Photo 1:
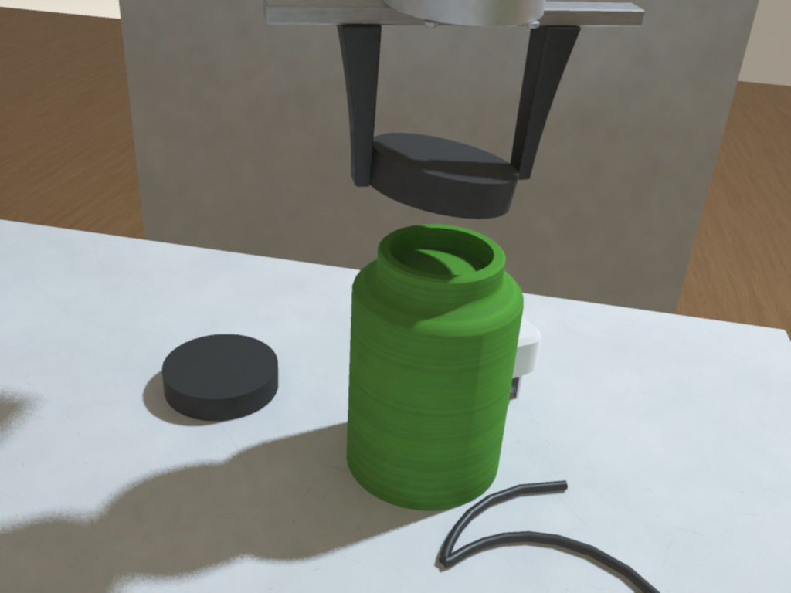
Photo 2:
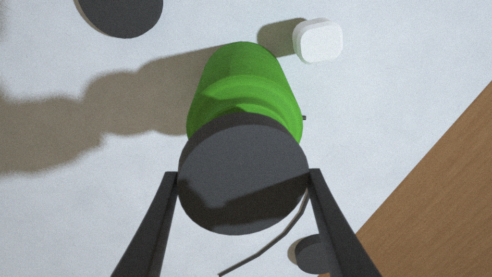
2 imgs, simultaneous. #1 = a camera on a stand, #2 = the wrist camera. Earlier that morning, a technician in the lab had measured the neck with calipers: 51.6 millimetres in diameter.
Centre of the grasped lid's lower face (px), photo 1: (437, 190)
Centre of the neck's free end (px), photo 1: (441, 250)
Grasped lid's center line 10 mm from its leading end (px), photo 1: (443, 165)
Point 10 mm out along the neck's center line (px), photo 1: (443, 227)
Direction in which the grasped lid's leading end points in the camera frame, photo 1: [-0.21, 0.88, 0.42]
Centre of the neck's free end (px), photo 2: (245, 147)
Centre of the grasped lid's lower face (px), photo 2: (240, 168)
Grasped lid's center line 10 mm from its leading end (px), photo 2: (244, 180)
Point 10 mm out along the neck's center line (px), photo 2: (245, 157)
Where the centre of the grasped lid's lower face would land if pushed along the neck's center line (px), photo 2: (240, 142)
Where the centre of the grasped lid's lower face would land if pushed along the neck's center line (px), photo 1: (432, 246)

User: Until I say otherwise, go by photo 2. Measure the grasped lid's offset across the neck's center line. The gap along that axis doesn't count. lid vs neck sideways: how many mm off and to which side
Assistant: 2.8 mm, left

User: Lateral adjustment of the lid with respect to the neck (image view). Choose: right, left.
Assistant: Right

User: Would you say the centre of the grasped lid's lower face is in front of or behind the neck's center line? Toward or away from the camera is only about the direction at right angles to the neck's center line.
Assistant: In front

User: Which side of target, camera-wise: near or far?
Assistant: Near.

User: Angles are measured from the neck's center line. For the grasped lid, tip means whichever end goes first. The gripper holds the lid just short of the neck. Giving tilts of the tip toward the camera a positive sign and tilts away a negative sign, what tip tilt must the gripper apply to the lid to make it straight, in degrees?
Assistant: +2°
